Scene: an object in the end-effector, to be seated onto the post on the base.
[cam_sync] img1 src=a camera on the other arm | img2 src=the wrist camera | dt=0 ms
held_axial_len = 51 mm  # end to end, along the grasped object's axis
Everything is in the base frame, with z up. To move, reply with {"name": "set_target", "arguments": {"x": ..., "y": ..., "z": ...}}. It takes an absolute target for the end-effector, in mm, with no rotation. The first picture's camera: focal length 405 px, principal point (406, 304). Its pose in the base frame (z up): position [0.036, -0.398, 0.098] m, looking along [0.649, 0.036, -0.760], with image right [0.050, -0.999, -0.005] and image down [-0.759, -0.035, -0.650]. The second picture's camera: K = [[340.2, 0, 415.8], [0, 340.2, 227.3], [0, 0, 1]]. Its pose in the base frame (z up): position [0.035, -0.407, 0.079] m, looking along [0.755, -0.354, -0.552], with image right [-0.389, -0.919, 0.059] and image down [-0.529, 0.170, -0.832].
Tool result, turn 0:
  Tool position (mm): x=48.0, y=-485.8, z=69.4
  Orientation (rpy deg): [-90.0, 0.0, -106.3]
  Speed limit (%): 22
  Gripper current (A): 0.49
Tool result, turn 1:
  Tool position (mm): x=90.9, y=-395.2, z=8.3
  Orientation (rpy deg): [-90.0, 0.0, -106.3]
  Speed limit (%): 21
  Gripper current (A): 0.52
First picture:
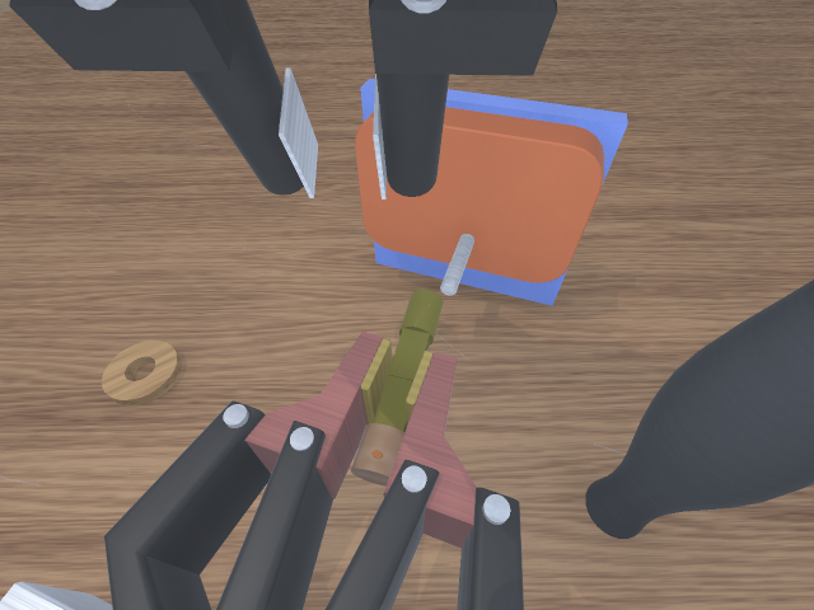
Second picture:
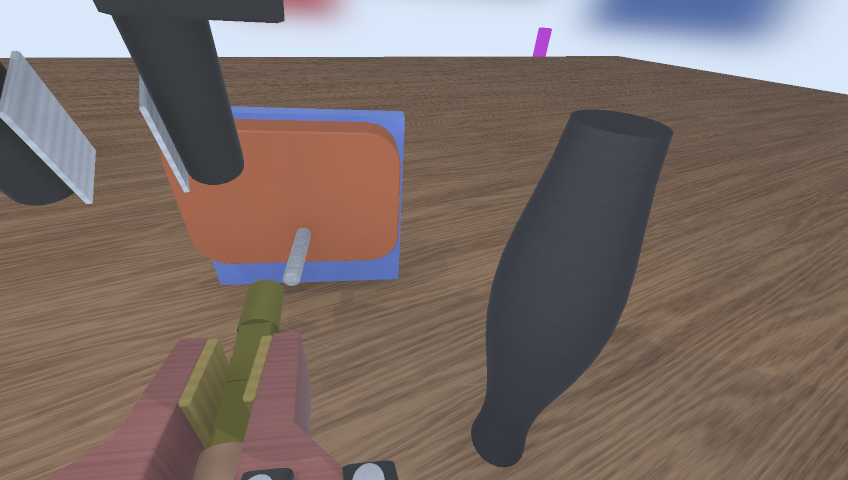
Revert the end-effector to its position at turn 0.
{"name": "set_target", "arguments": {"x": 48.0, "y": -485.8, "z": 69.4}}

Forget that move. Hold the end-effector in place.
{"name": "set_target", "arguments": {"x": 90.9, "y": -395.2, "z": 8.3}}

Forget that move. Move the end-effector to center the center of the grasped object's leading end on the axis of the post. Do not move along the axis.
{"name": "set_target", "arguments": {"x": 89.9, "y": -398.8, "z": 1.8}}
